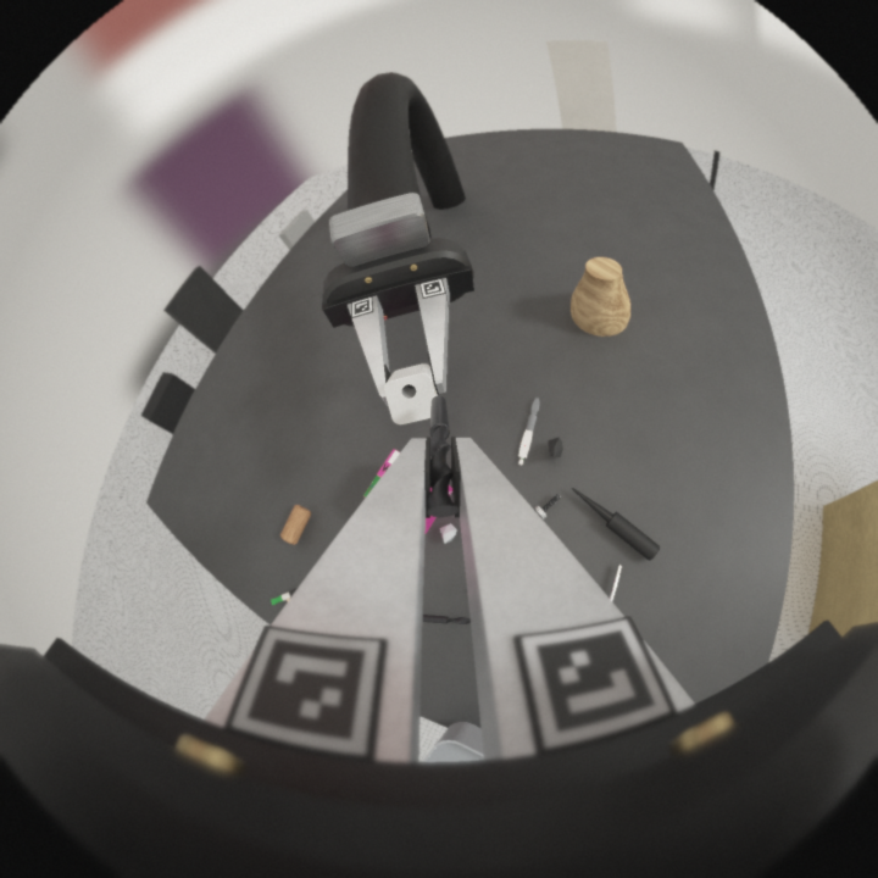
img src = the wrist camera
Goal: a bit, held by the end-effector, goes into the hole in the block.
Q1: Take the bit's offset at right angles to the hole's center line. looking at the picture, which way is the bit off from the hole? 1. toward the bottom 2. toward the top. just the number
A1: 1
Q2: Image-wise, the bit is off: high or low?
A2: Low
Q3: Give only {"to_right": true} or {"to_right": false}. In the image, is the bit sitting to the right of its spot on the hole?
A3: {"to_right": true}
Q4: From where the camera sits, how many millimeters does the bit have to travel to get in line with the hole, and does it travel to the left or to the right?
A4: 16.2 mm, to the left
